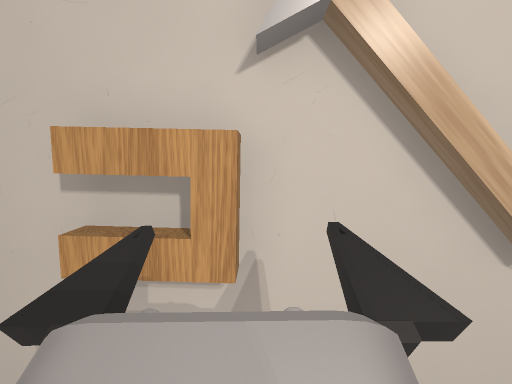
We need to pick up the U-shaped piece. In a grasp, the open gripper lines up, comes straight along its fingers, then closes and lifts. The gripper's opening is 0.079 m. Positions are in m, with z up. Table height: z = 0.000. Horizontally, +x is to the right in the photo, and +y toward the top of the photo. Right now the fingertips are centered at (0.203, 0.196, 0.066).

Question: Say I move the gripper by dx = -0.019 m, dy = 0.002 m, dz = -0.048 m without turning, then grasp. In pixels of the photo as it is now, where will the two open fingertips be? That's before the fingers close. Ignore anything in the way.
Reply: (155, 207) and (277, 204)

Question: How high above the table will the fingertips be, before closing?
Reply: 0.018 m

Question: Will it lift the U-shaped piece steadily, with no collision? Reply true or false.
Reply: true

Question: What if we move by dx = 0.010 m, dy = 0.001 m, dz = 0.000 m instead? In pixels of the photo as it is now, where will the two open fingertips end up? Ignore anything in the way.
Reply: (175, 228) and (350, 225)

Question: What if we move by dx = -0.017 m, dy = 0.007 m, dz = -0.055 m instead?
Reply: (162, 197) and (279, 195)

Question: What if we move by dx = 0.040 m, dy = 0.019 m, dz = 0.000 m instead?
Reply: (240, 188) and (420, 184)

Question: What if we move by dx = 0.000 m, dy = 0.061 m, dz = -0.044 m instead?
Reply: (179, 112) and (311, 108)
